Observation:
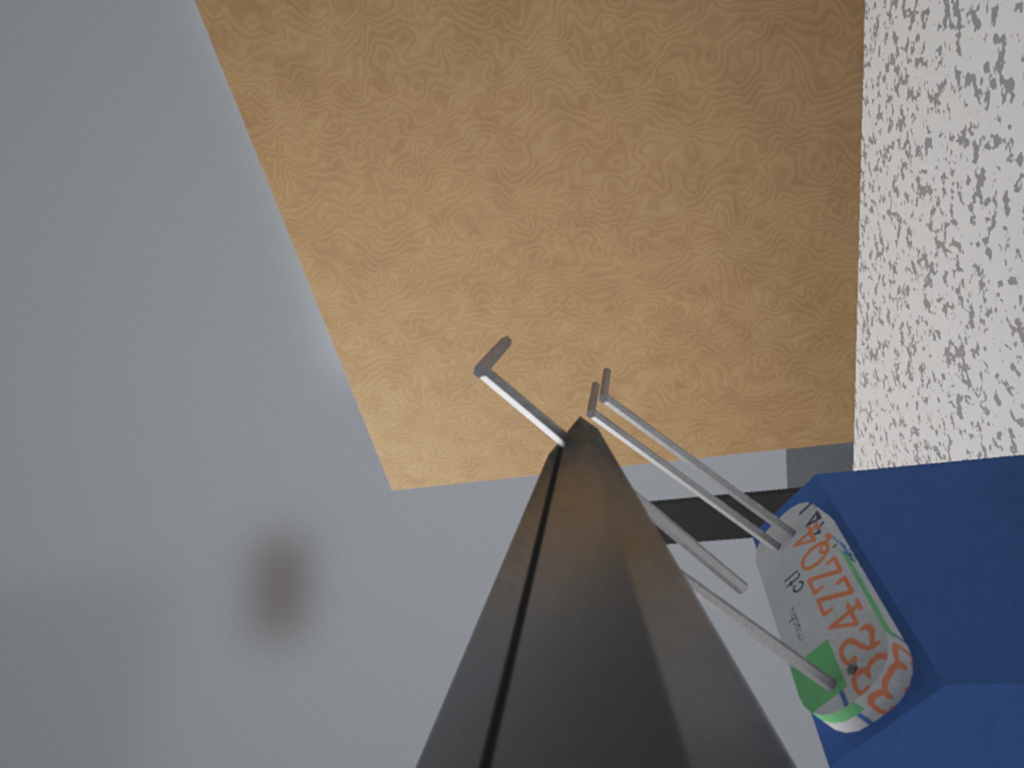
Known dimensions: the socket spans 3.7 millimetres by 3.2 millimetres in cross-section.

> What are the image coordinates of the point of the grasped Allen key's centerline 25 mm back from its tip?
(666, 524)
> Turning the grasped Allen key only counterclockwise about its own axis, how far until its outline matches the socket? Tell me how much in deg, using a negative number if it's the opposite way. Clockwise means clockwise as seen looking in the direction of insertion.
0
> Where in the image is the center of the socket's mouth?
(852, 668)
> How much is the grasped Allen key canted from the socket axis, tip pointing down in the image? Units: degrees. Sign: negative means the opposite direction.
4
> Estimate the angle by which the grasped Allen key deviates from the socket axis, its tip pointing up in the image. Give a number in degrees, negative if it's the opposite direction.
-4
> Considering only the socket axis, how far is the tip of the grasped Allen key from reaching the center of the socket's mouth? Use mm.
33 mm
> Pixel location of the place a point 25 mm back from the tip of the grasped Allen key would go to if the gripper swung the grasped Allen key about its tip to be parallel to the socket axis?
(661, 530)
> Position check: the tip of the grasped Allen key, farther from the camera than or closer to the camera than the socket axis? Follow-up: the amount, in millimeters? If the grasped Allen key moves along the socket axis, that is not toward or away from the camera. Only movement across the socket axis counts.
1 mm farther
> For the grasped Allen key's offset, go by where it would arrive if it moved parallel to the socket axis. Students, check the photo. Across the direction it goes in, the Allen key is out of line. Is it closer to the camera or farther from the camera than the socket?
Farther
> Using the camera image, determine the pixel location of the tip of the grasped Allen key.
(743, 589)
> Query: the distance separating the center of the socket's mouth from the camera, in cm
18.7 cm
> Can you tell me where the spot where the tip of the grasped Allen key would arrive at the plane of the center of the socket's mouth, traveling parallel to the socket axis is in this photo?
(851, 666)
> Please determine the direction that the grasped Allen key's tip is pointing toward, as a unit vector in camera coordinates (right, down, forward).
[0.77, 0.64, 0.05]
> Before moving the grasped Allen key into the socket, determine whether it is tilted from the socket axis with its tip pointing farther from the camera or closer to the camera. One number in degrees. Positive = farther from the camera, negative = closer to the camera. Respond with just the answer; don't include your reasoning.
0
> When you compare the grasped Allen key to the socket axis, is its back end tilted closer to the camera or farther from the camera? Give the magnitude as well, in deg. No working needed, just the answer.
0 degrees
